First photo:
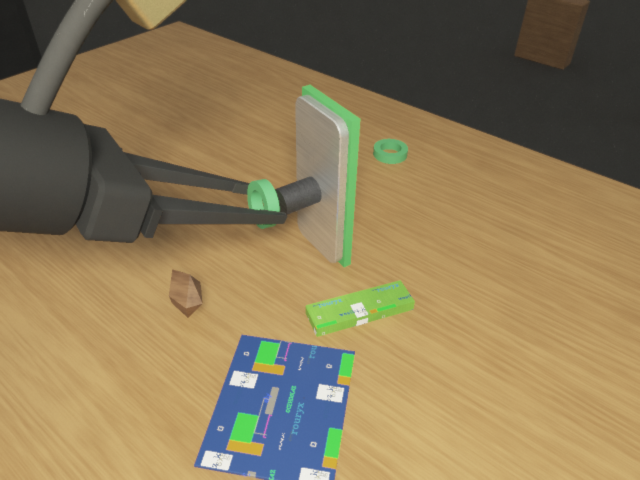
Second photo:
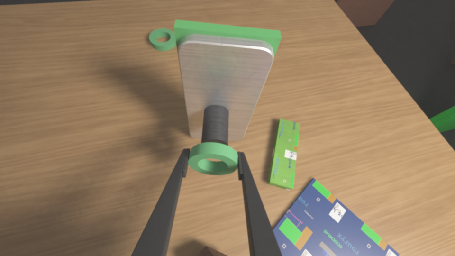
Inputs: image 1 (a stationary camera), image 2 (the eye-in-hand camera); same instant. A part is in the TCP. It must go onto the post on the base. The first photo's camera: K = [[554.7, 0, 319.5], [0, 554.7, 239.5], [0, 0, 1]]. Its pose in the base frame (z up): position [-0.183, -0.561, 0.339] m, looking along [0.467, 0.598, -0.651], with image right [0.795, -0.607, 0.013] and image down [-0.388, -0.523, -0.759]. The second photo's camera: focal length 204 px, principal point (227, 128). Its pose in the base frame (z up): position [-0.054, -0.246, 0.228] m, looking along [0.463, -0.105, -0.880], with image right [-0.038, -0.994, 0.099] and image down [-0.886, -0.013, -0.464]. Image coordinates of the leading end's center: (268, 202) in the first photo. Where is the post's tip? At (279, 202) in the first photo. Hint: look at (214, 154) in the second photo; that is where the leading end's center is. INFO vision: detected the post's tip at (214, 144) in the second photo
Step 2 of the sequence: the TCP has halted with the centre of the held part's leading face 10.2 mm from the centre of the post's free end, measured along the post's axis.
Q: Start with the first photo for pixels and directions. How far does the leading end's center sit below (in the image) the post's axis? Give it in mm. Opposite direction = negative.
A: -3.0

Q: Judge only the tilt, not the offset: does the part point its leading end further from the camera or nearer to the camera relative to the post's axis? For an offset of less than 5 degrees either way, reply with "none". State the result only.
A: none

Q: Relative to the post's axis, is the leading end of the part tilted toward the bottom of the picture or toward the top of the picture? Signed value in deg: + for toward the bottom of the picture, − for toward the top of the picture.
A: 7.8

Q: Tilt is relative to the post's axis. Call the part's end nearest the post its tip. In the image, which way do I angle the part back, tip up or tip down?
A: Tip up
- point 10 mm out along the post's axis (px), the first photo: (269, 206)
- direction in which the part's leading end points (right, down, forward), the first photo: [0.85, -0.22, 0.47]
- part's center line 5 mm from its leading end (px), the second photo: (213, 160)
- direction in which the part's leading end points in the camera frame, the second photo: [0.07, -0.81, 0.58]
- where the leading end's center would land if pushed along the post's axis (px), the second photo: (214, 143)
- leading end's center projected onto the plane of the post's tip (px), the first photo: (279, 198)

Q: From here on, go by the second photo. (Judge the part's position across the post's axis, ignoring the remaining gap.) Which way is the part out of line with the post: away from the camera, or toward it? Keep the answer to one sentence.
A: It is out of line toward the camera.
